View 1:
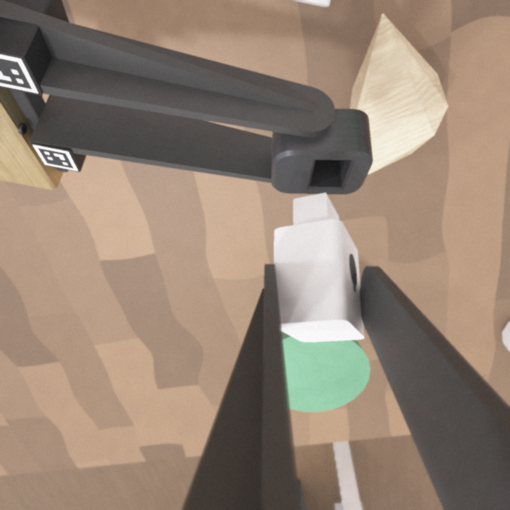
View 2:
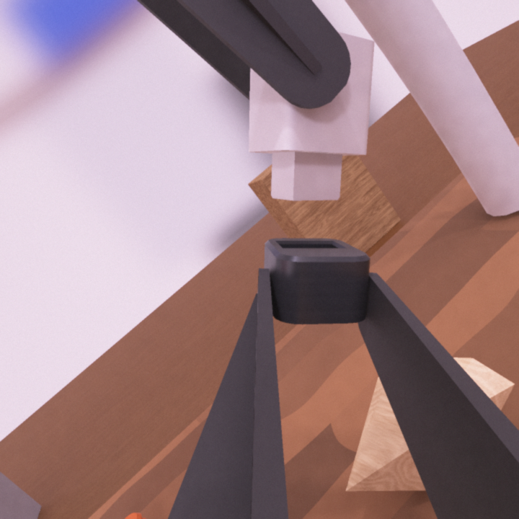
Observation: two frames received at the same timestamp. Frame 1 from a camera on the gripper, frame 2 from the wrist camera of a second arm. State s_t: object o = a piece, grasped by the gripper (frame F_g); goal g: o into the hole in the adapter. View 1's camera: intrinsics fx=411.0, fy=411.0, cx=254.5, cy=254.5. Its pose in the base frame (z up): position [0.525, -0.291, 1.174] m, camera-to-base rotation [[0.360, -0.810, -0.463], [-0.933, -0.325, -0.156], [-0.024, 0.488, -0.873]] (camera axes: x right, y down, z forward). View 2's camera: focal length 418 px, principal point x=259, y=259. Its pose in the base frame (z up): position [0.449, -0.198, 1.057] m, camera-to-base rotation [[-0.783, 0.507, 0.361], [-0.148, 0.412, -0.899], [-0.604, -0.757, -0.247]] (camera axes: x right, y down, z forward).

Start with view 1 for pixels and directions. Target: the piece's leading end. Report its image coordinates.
x=316, y=206
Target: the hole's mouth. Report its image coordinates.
x=329, y=176
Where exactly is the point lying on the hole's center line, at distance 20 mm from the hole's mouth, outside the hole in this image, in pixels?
x=331, y=220
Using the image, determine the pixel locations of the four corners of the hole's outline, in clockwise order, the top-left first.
x=315, y=161, x=351, y=161, x=341, y=189, x=309, y=188
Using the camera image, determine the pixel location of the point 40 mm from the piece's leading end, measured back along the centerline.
x=320, y=310
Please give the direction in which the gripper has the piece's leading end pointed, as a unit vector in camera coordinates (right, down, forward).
[0.02, -0.93, 0.37]
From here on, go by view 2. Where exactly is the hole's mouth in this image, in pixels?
x=309, y=244
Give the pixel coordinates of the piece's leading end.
x=305, y=199
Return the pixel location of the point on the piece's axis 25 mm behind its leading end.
x=308, y=119
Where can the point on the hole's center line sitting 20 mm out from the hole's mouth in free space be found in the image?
x=312, y=186
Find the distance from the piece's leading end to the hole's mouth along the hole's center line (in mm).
16 mm
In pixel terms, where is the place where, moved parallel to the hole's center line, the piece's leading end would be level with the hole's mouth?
x=302, y=247
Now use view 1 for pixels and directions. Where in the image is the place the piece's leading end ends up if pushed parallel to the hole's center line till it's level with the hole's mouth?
x=315, y=170
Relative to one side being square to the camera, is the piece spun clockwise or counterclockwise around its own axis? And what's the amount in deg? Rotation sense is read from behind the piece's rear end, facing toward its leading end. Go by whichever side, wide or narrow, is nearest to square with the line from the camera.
counterclockwise, 15°
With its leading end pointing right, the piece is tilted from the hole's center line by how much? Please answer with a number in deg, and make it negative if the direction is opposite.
0
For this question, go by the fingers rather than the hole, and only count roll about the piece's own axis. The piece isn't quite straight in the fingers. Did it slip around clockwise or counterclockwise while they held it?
It slipped around counterclockwise, 24 degrees.
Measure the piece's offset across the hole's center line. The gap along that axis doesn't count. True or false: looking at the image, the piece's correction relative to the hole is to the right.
True
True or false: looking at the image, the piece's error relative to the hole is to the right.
False
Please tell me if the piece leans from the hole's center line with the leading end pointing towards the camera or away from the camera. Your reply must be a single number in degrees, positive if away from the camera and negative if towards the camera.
0
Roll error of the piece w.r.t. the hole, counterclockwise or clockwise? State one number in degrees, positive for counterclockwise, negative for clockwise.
24
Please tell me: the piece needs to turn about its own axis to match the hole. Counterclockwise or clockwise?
clockwise
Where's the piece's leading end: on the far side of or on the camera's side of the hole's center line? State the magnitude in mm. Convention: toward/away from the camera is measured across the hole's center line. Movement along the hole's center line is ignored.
camera's side, 5 mm
